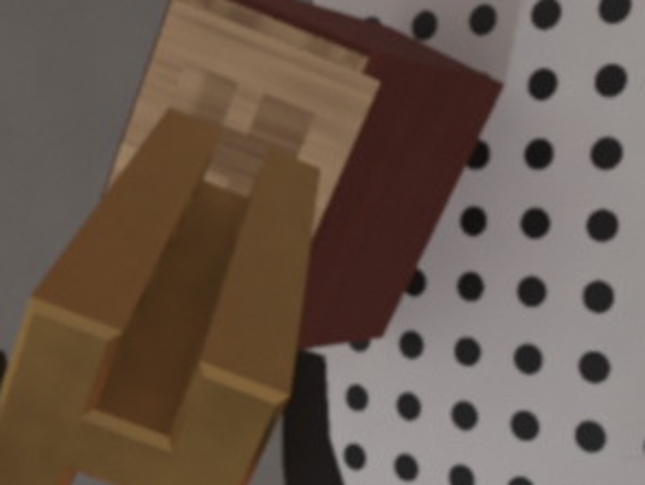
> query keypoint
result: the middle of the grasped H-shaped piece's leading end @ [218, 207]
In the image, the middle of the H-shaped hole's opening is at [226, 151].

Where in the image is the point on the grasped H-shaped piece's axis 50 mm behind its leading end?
[180, 302]
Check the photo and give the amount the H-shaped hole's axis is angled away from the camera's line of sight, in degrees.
14.4 deg
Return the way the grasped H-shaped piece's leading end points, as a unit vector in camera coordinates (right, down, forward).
[0.08, -0.41, 0.91]
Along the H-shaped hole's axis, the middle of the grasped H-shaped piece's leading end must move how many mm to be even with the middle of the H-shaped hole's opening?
Unclear when looking along the axis: about 55 to 84 mm. A side view would settle it.
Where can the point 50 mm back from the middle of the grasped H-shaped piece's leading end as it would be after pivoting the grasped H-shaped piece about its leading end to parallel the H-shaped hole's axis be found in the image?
[203, 293]
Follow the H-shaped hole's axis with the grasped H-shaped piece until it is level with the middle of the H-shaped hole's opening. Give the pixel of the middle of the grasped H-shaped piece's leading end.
[229, 143]
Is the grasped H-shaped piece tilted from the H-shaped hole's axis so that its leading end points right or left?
right
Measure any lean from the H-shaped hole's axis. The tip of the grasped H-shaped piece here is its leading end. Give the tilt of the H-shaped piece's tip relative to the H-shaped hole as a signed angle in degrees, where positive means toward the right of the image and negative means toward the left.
+4.6°
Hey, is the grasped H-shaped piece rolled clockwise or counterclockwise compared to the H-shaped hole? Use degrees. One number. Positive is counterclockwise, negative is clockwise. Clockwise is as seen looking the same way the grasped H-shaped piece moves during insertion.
+0.4
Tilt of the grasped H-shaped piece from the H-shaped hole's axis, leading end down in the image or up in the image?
up
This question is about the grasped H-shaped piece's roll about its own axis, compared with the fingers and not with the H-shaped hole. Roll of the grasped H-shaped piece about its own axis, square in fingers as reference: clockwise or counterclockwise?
clockwise
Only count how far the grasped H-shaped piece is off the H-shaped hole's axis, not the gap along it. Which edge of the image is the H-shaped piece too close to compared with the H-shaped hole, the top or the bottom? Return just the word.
top
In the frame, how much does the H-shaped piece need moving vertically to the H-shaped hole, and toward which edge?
2 mm, toward the bottom edge
